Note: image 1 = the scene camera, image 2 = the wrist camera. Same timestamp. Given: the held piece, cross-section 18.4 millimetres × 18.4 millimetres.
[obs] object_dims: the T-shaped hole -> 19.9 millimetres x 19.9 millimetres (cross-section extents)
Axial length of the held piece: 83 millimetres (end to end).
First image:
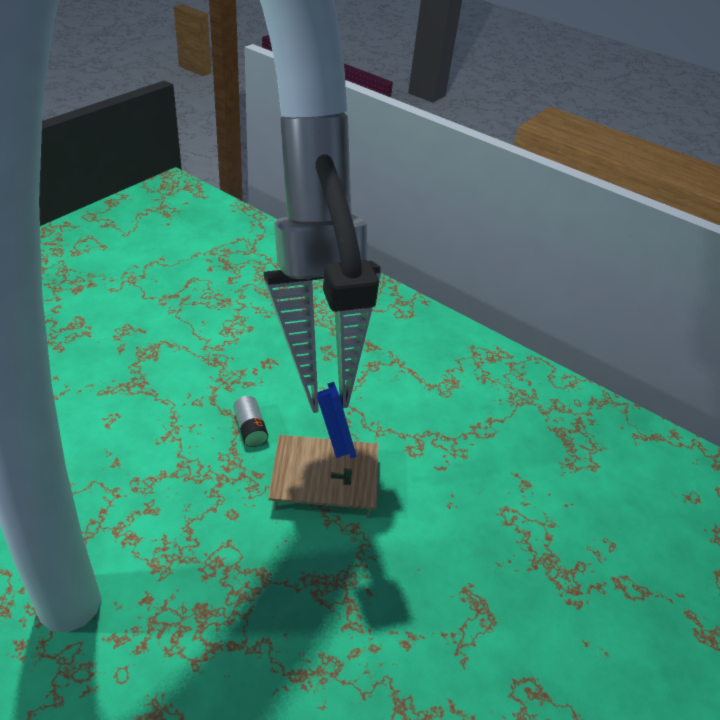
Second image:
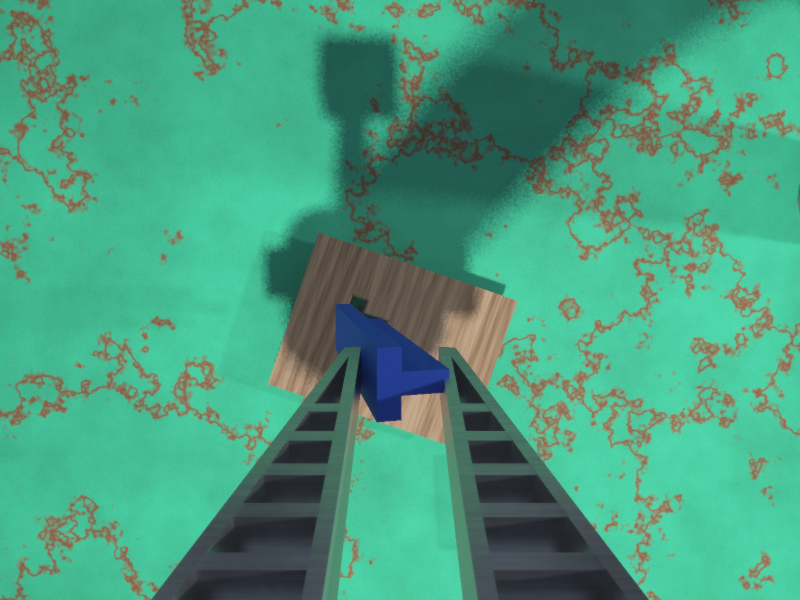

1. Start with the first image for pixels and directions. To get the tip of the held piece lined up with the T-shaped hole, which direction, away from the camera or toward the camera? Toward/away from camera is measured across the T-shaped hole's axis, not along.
away
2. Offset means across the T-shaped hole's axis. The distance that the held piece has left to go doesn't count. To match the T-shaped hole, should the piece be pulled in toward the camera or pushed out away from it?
Pushed out
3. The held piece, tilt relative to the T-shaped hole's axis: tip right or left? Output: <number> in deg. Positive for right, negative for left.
15.0
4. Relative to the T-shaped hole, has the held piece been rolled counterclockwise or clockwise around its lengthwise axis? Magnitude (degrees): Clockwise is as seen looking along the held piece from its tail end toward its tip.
counterclockwise, 18.9°
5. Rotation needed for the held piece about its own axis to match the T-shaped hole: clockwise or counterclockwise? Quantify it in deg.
clockwise, 18.9°
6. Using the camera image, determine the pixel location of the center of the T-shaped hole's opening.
(341, 475)
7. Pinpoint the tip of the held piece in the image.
(344, 452)
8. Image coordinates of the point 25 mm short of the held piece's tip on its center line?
(339, 435)
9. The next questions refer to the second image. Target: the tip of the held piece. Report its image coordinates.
(358, 326)
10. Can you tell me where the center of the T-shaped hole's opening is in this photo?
(365, 321)
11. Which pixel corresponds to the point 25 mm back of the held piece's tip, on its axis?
(369, 337)
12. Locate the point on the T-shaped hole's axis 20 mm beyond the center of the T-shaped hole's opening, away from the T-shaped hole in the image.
(361, 325)
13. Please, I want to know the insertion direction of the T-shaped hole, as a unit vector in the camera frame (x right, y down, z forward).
[0.00, -0.04, 1.00]
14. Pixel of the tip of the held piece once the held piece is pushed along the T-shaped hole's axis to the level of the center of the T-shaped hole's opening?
(364, 318)
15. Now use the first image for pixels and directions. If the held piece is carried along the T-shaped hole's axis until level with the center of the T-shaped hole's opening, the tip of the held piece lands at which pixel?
(342, 476)
